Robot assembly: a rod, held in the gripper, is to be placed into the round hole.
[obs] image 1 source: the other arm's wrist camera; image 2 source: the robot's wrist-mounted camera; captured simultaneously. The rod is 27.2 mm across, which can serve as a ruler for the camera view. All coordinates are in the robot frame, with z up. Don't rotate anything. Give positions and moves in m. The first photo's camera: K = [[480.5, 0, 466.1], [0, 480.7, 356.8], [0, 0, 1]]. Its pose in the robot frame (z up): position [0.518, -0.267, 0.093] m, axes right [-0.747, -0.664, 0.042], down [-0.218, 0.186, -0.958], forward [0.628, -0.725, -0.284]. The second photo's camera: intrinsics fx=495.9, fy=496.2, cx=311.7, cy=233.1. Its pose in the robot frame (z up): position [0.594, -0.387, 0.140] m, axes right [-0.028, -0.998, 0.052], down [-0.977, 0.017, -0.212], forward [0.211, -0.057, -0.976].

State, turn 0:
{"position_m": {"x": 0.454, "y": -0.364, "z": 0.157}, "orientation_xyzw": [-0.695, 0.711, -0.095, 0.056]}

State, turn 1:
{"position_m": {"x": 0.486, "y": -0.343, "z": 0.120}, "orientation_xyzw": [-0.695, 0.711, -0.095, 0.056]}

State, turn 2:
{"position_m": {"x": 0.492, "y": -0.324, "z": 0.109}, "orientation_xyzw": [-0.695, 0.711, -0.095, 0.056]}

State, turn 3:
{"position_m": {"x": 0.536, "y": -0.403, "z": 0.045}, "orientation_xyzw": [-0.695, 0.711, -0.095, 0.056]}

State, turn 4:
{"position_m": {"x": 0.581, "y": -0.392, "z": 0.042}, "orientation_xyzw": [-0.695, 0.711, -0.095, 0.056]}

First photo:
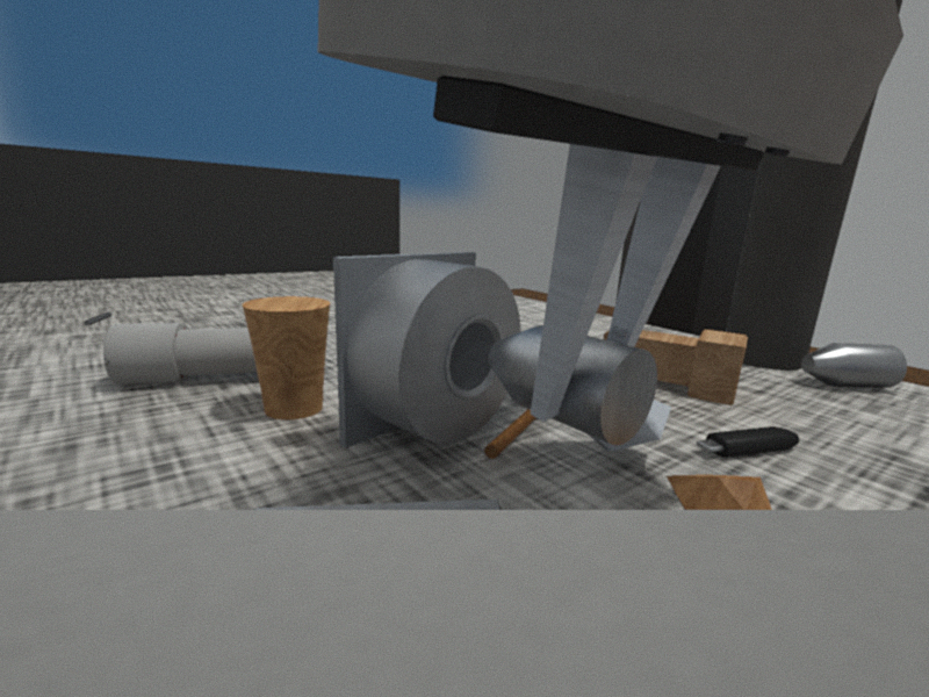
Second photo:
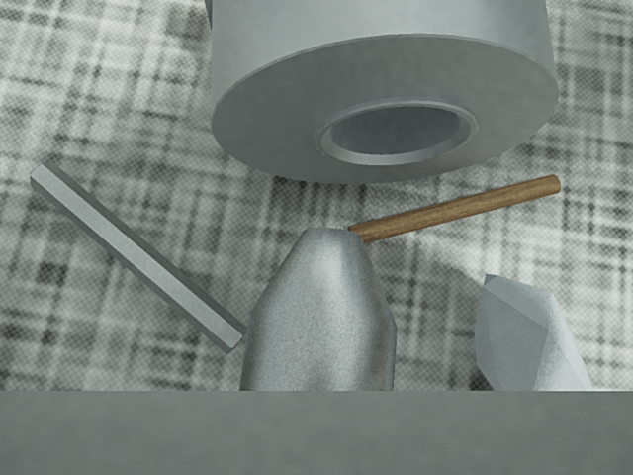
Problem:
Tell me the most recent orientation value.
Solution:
[-0.695, 0.711, -0.095, 0.056]

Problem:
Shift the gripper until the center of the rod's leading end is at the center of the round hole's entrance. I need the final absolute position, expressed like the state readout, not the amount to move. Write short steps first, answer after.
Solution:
Now at {"x": 0.581, "y": -0.392, "z": 0.042}
Move by {"x": 0.023, "y": -0.016, "z": -0.010}
x: 0.581 + 0.023 = 0.604
y: -0.392 - 0.016 = -0.408
z: 0.042 - 0.010 = 0.032
So: {"x": 0.604, "y": -0.408, "z": 0.032}
